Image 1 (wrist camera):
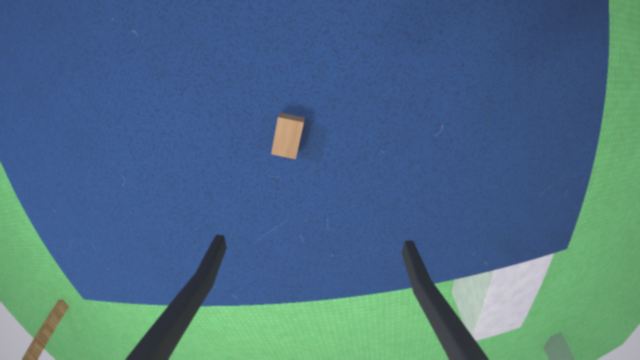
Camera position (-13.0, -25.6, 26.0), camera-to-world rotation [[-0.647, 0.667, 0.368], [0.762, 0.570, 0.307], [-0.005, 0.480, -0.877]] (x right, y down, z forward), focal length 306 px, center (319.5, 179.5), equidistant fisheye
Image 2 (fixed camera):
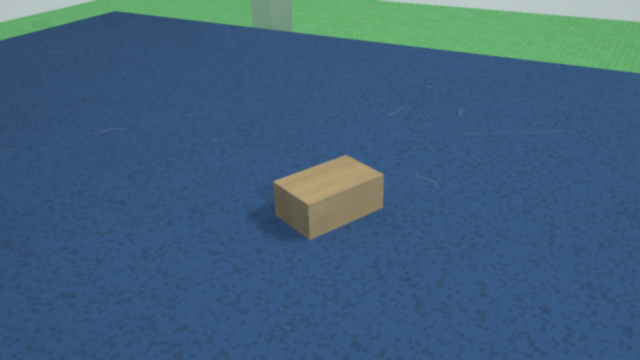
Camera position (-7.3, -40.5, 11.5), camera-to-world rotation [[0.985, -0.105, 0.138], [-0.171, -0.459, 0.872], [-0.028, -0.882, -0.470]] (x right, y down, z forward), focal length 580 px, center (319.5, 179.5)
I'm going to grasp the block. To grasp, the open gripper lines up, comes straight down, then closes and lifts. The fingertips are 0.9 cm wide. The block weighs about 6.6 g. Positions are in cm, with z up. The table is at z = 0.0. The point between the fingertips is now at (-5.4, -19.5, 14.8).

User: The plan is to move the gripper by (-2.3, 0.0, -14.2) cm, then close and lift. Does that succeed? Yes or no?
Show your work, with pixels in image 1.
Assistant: Open fingertips: (284, 119) and (384, 123)
Their height above the table: 0.6 cm
Way in: a finger hits the block at (278, 127).
Answer: No

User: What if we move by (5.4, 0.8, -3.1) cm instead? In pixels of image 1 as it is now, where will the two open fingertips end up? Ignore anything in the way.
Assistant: (208, 262) and (338, 269)

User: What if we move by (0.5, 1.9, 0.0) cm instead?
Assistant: (252, 266) and (418, 269)

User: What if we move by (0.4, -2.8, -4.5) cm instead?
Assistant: (203, 174) and (349, 178)

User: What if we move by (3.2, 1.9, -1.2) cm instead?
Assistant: (232, 275) and (379, 280)

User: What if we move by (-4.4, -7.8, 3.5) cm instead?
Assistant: (78, 98) and (360, 88)

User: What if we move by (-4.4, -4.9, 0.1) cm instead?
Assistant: (180, 116) and (403, 121)

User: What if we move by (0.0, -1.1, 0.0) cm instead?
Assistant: (206, 229) and (387, 236)

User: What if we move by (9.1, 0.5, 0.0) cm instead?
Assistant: (172, 316) and (298, 330)
